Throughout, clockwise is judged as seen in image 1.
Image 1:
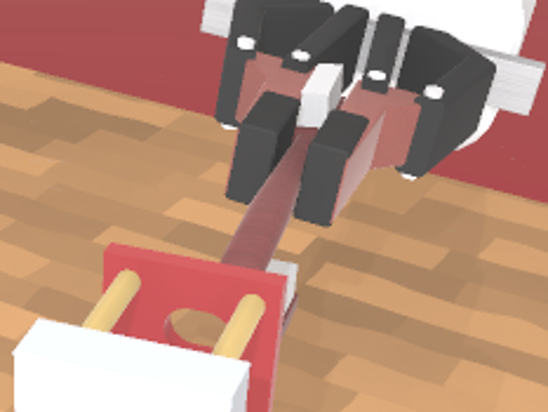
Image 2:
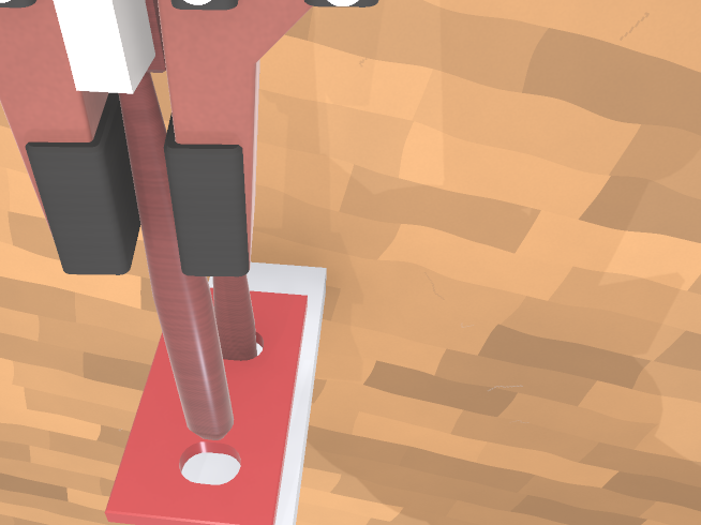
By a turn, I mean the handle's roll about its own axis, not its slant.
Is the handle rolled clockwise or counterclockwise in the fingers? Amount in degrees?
counterclockwise, 9.2°
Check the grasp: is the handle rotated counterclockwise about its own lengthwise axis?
yes
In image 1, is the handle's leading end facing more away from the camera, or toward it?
toward
